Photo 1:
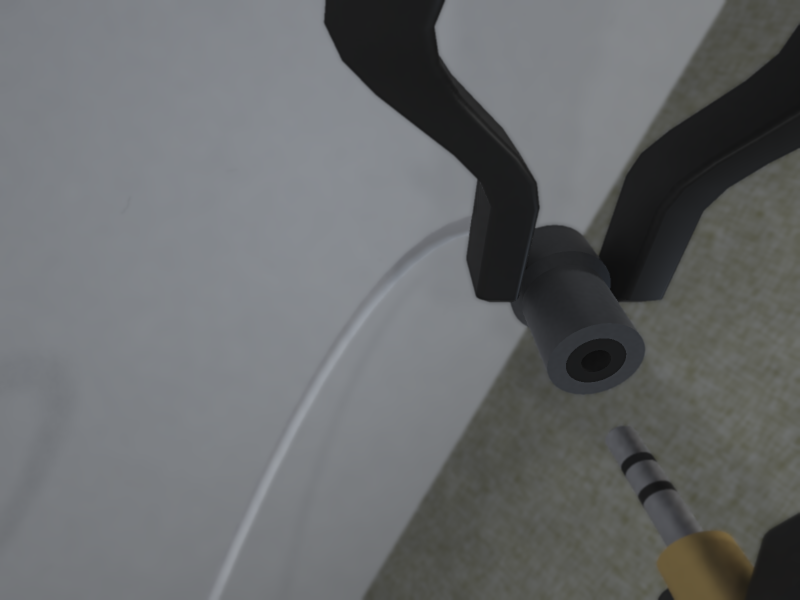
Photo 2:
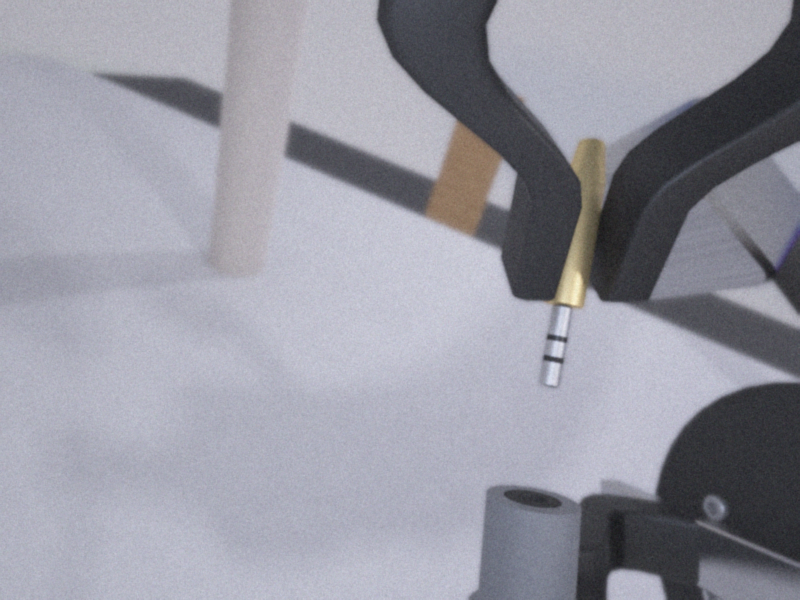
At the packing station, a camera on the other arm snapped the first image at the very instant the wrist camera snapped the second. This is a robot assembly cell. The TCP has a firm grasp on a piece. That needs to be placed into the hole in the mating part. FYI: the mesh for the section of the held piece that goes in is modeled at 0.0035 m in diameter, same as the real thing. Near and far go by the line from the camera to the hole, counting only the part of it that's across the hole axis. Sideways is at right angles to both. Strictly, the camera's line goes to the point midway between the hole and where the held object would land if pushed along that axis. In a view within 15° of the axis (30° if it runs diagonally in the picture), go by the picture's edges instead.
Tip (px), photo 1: (618, 433)
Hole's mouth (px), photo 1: (595, 361)
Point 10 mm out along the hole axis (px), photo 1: (624, 415)
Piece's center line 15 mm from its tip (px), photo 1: (702, 565)
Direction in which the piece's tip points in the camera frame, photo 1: [-0.10, -0.52, 0.85]
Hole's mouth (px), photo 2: (532, 498)
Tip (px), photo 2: (548, 387)
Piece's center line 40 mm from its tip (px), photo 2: (589, 156)
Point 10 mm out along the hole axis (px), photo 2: (537, 431)
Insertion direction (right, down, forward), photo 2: [-0.10, 0.99, -0.09]
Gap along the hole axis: 17 mm
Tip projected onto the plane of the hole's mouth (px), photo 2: (540, 489)
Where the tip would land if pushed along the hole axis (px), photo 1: (570, 336)
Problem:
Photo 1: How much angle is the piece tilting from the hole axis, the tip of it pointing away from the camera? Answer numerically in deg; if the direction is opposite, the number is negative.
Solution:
+2
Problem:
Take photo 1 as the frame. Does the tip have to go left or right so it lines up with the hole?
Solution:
Right
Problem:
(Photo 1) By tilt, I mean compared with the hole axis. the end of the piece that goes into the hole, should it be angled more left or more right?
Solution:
right
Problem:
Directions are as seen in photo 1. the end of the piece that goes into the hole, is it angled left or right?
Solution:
left
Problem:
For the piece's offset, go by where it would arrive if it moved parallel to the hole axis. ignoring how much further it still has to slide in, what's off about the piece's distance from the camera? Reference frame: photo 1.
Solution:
it's too close
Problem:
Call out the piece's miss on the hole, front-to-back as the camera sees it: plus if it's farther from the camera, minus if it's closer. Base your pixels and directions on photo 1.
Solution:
-7 mm
